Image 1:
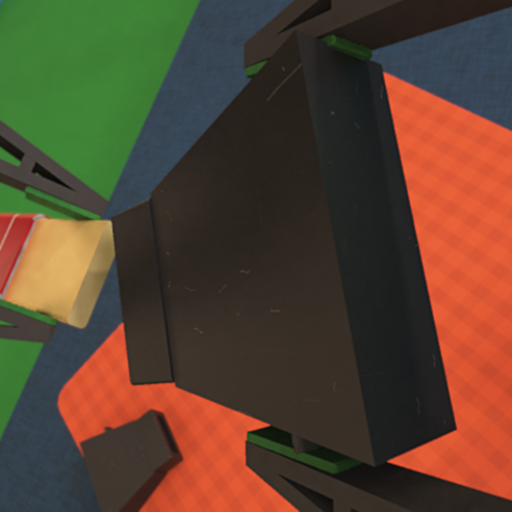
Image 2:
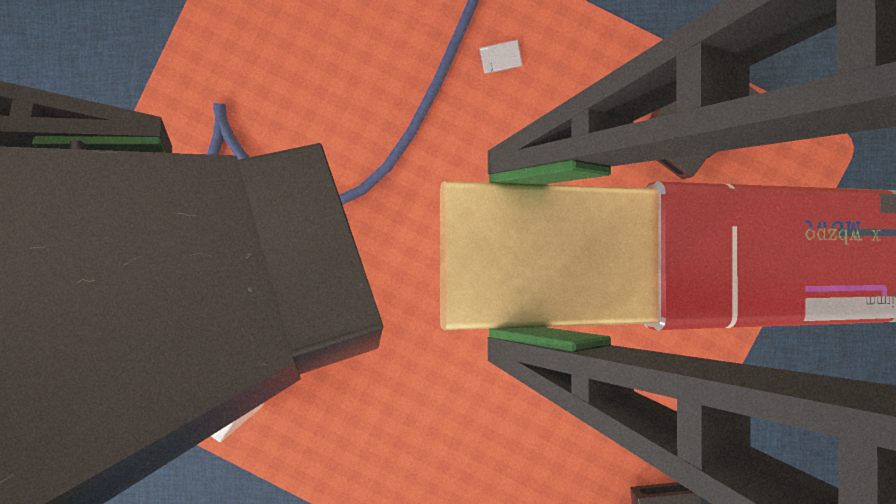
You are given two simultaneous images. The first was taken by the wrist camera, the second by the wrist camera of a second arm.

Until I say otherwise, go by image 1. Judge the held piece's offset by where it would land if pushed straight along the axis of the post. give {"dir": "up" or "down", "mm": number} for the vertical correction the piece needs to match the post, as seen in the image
{"dir": "up", "mm": 2.7}
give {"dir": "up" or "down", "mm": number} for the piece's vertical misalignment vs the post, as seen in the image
{"dir": "down", "mm": 2.7}
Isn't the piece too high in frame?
No
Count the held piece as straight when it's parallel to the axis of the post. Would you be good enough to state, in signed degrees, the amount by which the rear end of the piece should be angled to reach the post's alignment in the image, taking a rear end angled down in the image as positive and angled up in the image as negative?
+16°
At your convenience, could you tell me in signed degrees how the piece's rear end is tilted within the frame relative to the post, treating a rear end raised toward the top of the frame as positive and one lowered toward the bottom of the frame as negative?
+16°
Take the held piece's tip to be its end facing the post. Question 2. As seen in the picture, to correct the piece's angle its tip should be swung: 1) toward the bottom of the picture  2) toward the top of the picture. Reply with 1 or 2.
2
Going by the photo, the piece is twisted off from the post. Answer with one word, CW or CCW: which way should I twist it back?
CW
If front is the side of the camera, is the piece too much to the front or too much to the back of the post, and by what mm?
Too much to the back, 5.1 mm.
